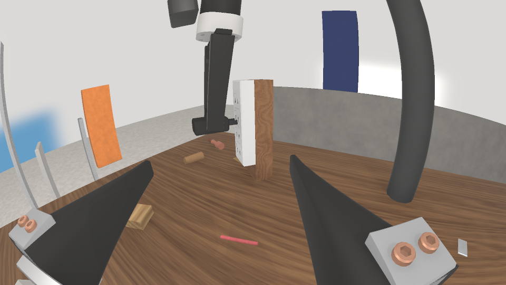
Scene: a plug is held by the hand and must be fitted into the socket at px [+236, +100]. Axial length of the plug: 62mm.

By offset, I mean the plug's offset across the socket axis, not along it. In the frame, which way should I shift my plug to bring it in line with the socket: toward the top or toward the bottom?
top

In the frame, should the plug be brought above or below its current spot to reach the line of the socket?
Above
